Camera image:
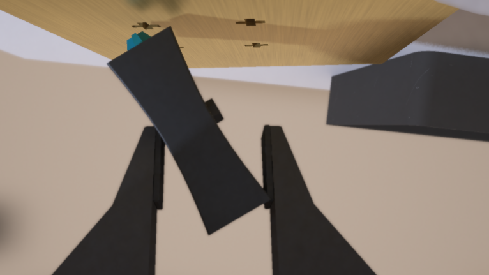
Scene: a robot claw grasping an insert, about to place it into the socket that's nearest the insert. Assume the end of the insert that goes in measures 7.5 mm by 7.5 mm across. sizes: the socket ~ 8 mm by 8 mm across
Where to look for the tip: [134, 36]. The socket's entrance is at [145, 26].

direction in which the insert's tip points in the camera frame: [-0.50, -0.86, -0.05]
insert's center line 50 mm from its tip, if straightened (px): [137, 220]
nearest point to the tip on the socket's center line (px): [145, 40]
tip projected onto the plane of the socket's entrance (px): [134, 21]
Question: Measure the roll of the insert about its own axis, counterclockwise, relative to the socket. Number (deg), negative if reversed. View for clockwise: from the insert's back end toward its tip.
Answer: -9
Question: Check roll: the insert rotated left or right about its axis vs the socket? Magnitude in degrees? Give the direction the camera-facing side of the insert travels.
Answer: right, 9°
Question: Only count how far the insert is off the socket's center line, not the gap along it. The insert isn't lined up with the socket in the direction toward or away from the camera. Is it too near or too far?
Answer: Too near
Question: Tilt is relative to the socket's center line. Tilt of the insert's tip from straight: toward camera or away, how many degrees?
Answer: Away, 6°
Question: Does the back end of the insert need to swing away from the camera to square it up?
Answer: Yes
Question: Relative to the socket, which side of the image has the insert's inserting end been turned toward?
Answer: Left
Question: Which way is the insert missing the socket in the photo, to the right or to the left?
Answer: It's missing it to the left.
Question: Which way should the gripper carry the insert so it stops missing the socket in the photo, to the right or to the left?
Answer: It should carry it to the right.
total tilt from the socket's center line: 30°
